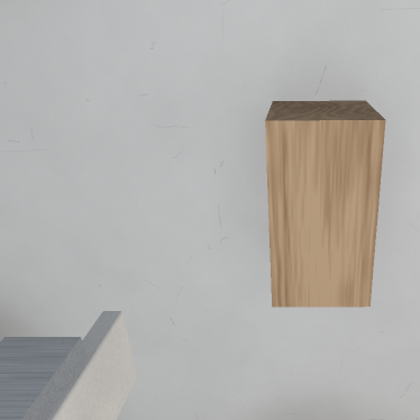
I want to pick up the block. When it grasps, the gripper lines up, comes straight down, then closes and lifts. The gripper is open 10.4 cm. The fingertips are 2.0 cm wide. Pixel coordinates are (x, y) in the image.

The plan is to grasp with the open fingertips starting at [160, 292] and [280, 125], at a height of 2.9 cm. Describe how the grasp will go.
A finger hits the block on the way in.
